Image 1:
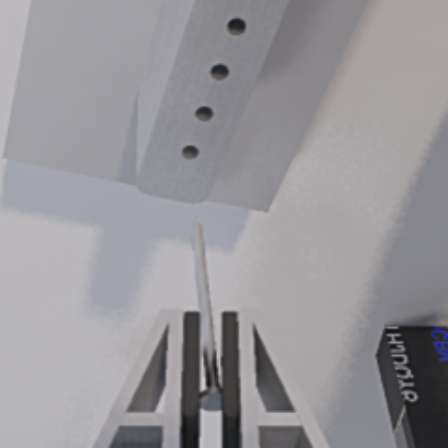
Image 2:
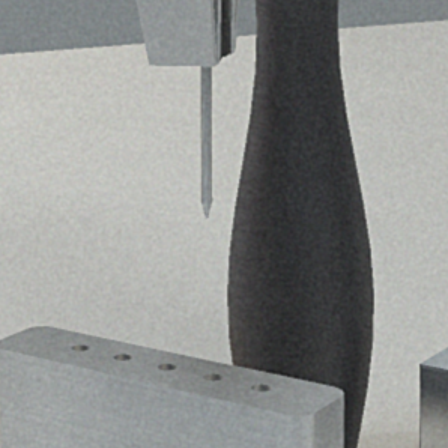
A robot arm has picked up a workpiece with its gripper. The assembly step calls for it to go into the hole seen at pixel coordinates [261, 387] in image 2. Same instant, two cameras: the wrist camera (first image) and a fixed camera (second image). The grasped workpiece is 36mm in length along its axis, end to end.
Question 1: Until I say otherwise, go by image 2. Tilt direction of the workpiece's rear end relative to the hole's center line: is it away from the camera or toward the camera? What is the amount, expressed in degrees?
away, 2 degrees
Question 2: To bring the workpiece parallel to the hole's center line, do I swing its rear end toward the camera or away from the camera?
toward
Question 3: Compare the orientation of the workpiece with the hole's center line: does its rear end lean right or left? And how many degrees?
right, 1 degree
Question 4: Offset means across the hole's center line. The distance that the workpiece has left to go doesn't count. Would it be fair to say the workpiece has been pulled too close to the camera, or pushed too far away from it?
pushed
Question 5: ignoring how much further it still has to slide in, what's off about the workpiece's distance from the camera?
it's too far
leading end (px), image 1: (195, 217)
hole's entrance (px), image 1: (190, 152)
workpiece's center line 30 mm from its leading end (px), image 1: (210, 366)
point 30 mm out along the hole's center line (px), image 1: (194, 264)
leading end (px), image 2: (206, 218)
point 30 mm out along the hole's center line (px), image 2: (258, 210)
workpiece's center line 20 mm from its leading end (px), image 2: (205, 97)
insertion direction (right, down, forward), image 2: [0.04, 0.99, 0.16]
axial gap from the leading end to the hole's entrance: 28.0 mm
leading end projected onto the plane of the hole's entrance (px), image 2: (210, 382)
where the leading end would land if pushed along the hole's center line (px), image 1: (190, 114)
